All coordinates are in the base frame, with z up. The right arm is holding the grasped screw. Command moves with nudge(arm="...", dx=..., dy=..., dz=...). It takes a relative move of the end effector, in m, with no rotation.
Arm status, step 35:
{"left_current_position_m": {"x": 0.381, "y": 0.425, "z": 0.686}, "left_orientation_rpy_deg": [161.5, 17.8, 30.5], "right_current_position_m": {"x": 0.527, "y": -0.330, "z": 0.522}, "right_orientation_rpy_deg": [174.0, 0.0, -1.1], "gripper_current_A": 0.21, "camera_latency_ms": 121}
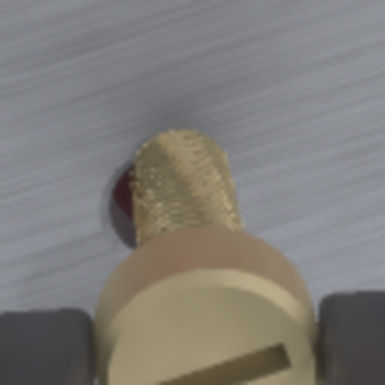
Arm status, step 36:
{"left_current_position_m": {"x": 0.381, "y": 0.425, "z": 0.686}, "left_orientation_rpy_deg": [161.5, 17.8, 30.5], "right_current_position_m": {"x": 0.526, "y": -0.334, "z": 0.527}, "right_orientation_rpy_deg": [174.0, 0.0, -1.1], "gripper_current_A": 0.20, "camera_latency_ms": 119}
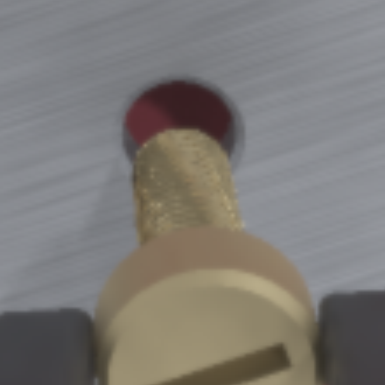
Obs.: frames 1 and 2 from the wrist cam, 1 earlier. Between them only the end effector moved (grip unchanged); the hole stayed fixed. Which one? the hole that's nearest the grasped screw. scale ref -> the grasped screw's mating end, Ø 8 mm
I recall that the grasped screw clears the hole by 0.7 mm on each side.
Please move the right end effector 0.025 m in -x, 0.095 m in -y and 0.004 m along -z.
nudge(arm="right", dx=-0.025, dy=-0.095, dz=-0.004)
